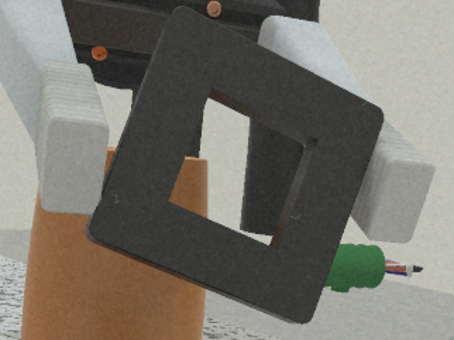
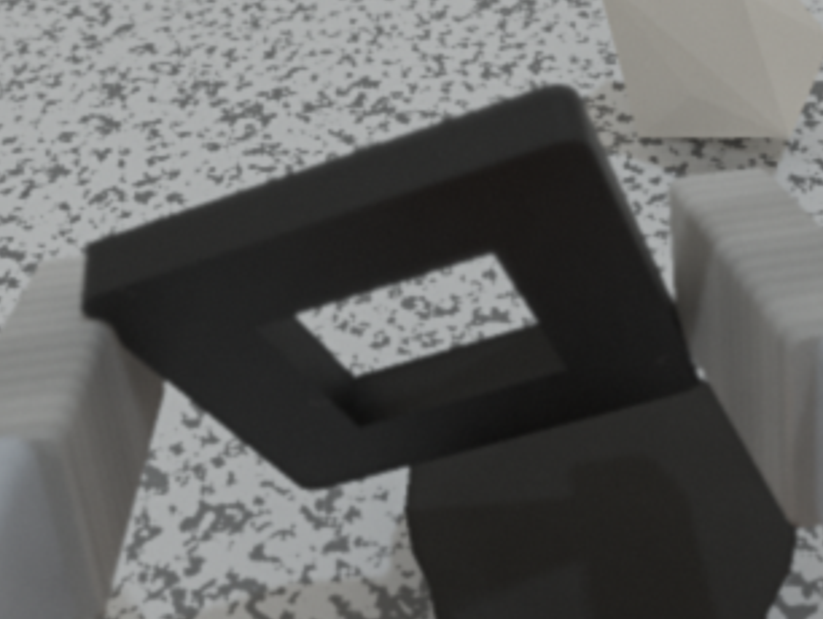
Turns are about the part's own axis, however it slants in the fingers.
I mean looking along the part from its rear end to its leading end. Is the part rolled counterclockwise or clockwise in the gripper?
counterclockwise
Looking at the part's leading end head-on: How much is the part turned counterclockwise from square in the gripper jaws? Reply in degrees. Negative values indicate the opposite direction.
-18
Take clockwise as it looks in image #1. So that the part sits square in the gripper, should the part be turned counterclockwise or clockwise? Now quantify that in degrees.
counterclockwise, 18°
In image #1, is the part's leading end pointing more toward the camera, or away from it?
toward
